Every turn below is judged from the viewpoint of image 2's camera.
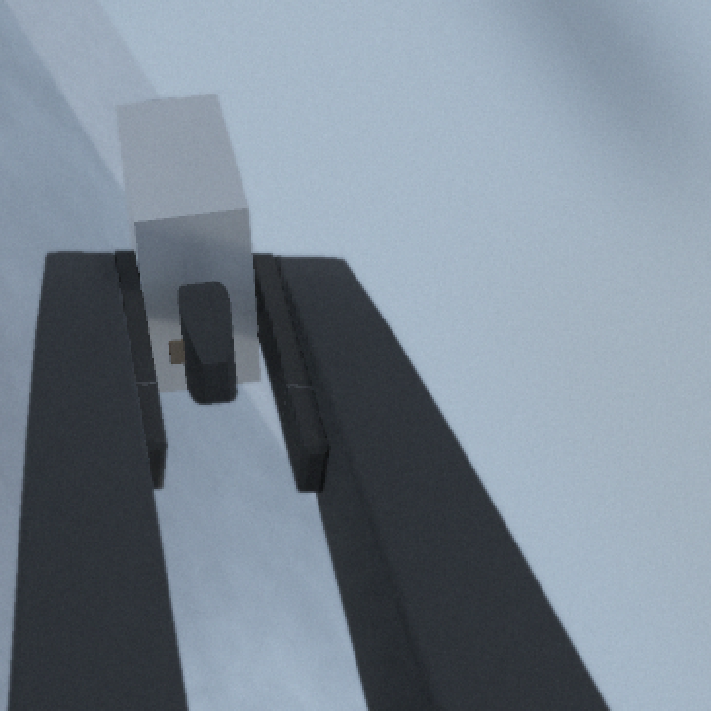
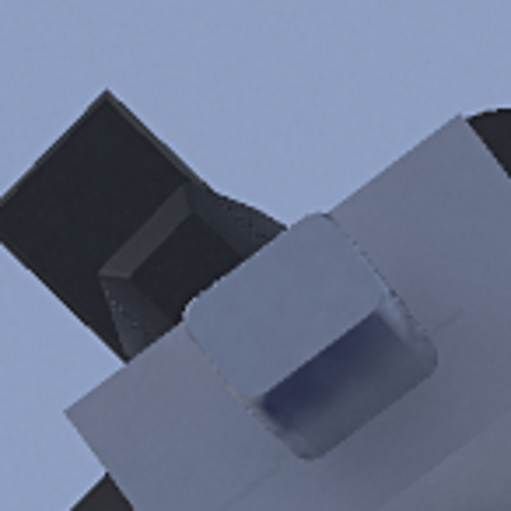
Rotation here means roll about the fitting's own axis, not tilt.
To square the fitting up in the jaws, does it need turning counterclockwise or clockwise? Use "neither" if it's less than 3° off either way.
Counterclockwise

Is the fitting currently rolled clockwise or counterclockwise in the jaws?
Clockwise
